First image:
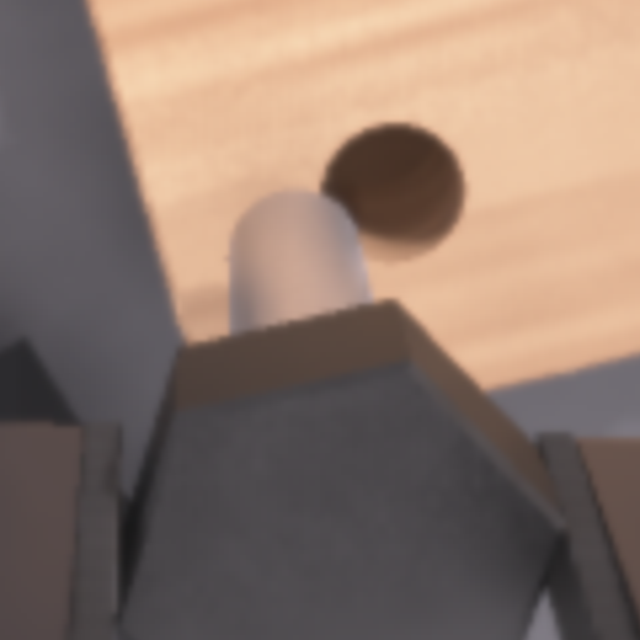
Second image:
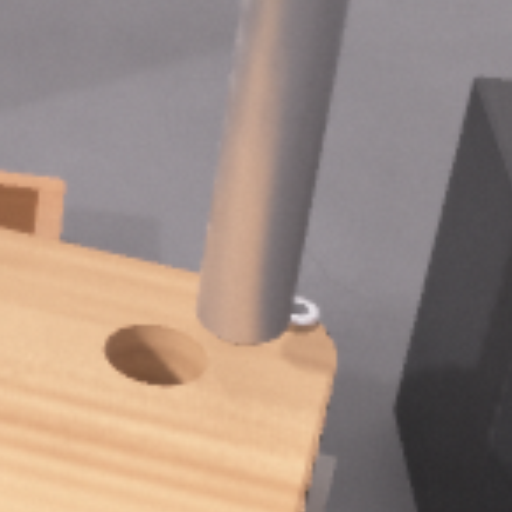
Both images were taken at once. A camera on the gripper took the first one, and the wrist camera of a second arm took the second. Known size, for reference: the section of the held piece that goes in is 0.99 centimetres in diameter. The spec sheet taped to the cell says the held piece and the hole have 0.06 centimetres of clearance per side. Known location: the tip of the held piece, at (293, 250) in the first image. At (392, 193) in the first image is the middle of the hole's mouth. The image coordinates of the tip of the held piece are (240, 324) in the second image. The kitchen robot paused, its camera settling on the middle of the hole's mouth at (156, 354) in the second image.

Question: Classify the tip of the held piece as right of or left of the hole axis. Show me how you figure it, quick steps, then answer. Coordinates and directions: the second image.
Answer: Tip at (240, 324), hole at (156, 354)
Gap along the axis ≈ 5.8 mm
Pushed straight in, it lands at (232, 370)
Its miss has a component of 77.5 px right
Scale that way ≈ 9.51 px/mm
Offset = 77.5 / 9.51 = 8.1 mm
So: Right

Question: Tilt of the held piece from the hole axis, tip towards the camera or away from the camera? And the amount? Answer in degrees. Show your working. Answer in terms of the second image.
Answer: If it were straight, the held piece would be seen about 57° from end-on
It's seen about 53° from end-on
Its back end leans 57 - 53 = 4° towards the camera, so its tip points away from the camera
So: 4 degrees away

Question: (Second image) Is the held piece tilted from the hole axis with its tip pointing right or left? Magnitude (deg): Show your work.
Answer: Tip at (240, 324)
30 mm back along its center line: (282, 77)
If it were straight, that would be at (290, 67)
The difference has a component of 6.2 px left
At about 10.46 px/mm, that's 6.2 / 10.46 = 0.6 mm
Its back end leans asin(0.6 / 30) = 1° that way, so its tip points right
So: 1 degree right
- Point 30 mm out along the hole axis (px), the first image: (427, 332)
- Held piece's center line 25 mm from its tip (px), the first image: (306, 345)
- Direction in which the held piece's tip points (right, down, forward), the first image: [0.04, -0.36, 0.93]
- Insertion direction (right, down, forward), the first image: [0.03, -0.43, 0.90]
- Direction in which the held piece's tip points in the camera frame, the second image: [-0.07, 0.81, 0.59]
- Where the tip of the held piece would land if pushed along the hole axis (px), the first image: (290, 225)

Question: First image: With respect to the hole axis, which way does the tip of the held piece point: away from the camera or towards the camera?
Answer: Away
